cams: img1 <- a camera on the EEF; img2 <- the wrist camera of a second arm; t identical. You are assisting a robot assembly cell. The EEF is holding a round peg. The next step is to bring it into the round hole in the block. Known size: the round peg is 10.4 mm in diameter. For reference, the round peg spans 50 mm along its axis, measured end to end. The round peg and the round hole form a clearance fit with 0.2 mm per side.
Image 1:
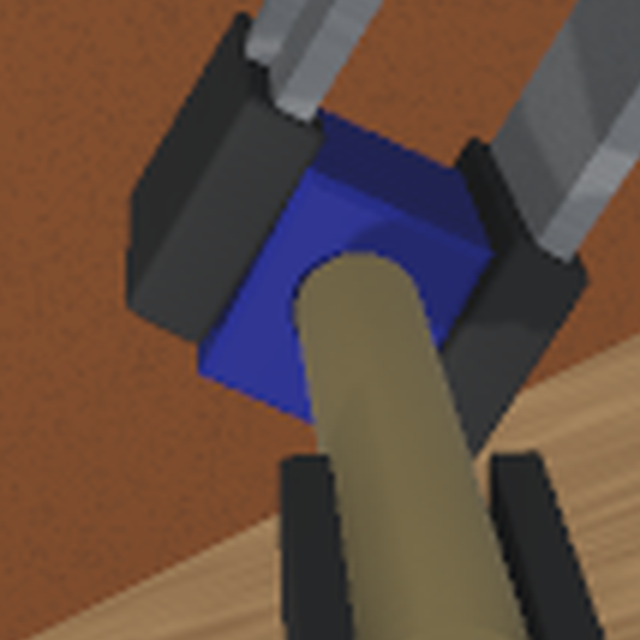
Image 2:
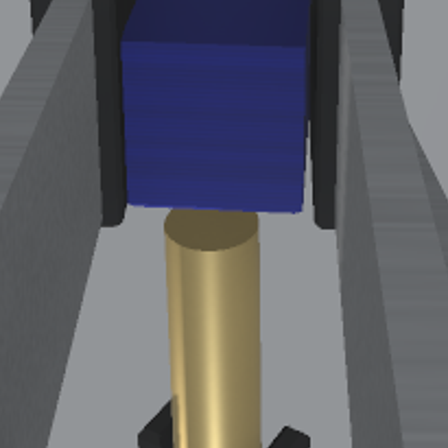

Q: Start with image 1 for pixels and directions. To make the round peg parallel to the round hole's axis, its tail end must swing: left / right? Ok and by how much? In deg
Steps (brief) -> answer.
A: Leading end at [358, 311]
30 mm back along its center line: [407, 512]
If it were straight, that would be at [401, 513]
The difference has a component of 6.0 px right
At about 14.9 px/mm, that's 6.0 / 14.9 = 0.4 mm
Its tail end leans asin(0.4 / 30) = 1° that way, so its leading end points left
Answer: 1 degree left
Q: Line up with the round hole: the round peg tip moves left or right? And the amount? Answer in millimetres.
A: 0.5 mm left
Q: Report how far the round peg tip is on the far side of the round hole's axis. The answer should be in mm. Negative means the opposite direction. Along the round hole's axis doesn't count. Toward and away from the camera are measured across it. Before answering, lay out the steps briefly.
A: Image 1: leading end at [358, 311], round hole at [351, 307]
Image 2: leading end at [211, 222], round hole at [224, 164]
Let g be the gap along the axis, d the offset away from image 1's camera, and s the offset to the right in image 1
s ≈ 0.5 mm
In image 1 it looks 0.4 mm out along the axis: 0.45 g + 0.9 d = 0.4
In image 2 it looks 6.1 mm out along the axis: 0.85 g - 0.38 d + 0.37 s = 6.1
Solving: g = 5.8 mm, d = -2.5 mm
Answer: -2.5
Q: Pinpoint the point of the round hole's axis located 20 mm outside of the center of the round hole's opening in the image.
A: [376, 426]
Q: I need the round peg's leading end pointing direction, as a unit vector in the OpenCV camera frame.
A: [-0.03, -0.21, 0.98]
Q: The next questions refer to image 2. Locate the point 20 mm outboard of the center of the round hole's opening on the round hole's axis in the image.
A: [225, 315]
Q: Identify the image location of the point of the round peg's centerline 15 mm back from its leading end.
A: [214, 336]
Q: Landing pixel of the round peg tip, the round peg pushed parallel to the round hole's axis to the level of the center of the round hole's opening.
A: [211, 175]
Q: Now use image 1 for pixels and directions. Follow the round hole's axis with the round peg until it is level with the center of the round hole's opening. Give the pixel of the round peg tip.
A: [351, 280]
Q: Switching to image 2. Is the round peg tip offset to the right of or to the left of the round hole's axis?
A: Left
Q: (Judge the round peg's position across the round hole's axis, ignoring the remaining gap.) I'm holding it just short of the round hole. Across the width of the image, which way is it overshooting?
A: To the left.
